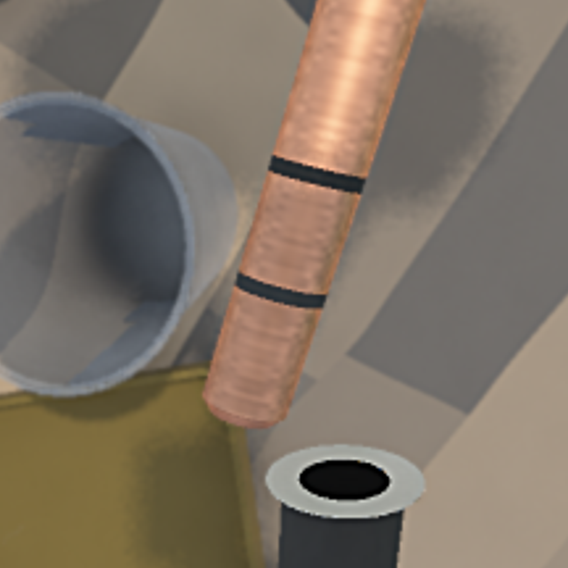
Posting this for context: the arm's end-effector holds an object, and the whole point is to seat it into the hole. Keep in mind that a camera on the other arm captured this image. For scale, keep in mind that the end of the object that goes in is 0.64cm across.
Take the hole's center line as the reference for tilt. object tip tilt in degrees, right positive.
-15.2
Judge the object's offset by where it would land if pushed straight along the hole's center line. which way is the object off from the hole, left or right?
left
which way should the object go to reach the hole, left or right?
right
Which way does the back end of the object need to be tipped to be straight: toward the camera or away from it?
The back end needs to be tipped toward the camera.
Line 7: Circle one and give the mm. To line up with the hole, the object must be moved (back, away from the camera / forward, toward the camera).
Back, away from the camera, 2.7 mm
